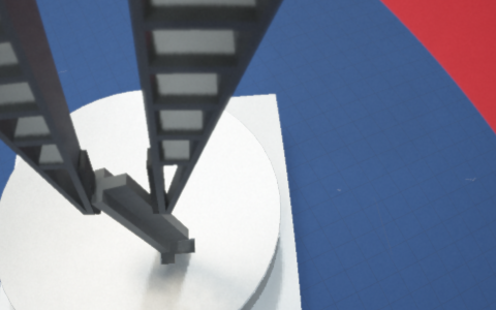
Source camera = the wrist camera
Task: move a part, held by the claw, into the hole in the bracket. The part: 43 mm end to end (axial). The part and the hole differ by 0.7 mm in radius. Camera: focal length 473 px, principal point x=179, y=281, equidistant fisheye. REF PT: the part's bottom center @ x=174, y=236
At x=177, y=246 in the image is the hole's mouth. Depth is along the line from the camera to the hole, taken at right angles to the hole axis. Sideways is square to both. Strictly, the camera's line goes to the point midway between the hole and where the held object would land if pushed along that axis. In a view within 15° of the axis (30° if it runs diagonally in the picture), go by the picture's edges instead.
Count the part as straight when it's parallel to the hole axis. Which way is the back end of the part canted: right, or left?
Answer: It's canted left.
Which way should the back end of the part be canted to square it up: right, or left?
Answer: It should be canted right.
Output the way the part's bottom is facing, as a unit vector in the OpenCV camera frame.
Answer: [0.41, 0.26, 0.87]
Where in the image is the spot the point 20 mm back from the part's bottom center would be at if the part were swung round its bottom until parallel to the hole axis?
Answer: x=163, y=212
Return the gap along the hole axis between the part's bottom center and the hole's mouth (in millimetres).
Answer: 3.5
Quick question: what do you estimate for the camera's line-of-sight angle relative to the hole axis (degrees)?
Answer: 23.0
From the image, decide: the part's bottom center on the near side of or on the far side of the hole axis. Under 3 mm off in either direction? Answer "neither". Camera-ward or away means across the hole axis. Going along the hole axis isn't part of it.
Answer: neither
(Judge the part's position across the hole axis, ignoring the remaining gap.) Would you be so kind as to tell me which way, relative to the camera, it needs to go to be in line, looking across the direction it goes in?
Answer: Toward the camera
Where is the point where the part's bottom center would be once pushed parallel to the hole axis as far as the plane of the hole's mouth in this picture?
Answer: x=176, y=240
